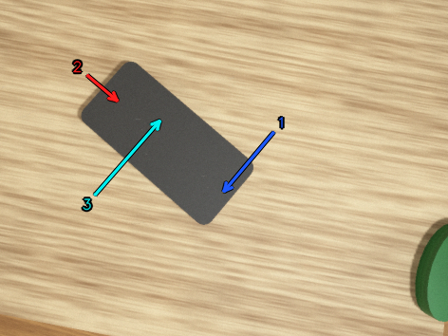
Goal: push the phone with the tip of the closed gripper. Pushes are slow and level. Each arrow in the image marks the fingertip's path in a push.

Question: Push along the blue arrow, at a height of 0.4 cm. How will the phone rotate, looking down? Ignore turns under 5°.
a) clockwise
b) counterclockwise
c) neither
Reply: a
